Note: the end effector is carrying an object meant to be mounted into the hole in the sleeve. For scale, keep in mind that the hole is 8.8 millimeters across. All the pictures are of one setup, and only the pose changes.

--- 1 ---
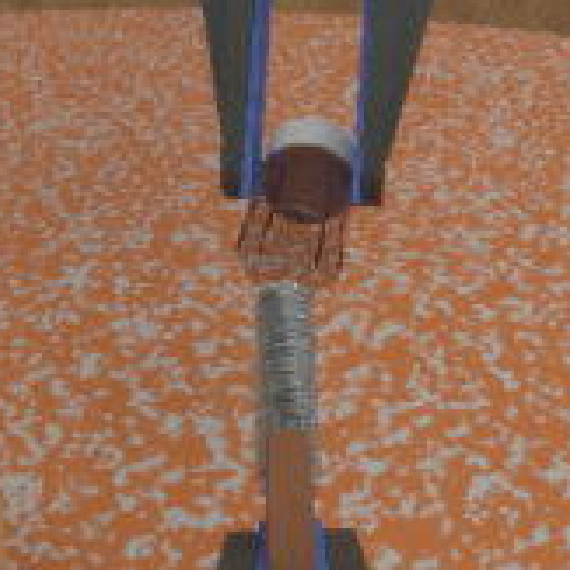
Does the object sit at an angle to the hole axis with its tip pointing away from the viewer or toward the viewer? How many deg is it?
16° toward
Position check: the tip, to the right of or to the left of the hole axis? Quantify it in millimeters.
0.6 mm right
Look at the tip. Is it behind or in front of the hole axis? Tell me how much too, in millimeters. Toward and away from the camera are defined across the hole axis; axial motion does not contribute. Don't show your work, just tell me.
2.7 mm behind
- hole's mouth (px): (289, 254)
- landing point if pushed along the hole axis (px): (290, 270)

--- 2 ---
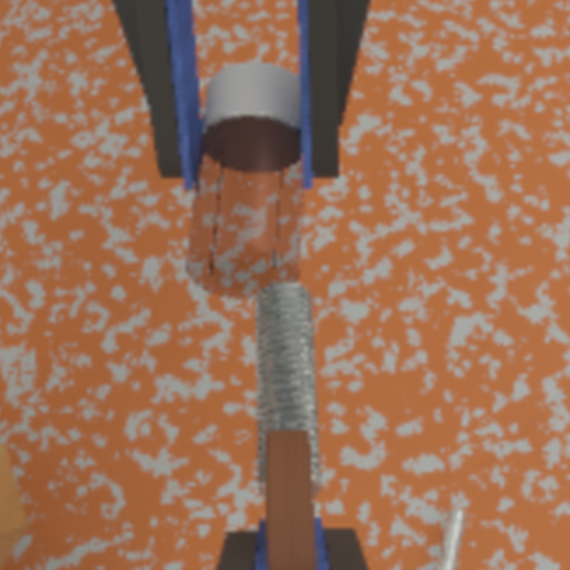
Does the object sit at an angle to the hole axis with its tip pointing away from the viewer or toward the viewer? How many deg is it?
11° away
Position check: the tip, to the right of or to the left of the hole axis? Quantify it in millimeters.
5.8 mm right
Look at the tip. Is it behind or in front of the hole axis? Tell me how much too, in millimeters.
3.3 mm behind
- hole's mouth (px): (242, 275)
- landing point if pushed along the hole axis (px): (284, 289)
